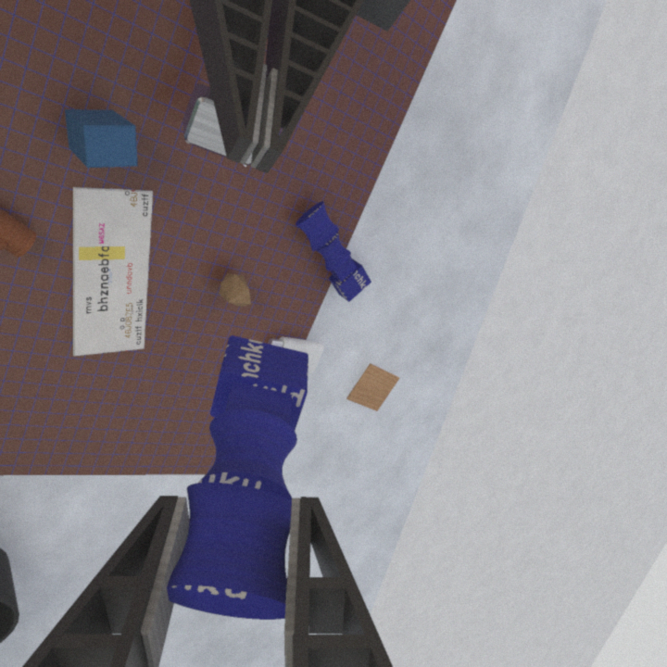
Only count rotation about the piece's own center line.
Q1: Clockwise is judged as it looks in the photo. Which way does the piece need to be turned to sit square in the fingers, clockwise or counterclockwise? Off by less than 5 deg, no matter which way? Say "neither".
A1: Counterclockwise
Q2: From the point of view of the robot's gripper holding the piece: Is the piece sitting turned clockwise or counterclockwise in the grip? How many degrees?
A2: Clockwise, 14.7 deg
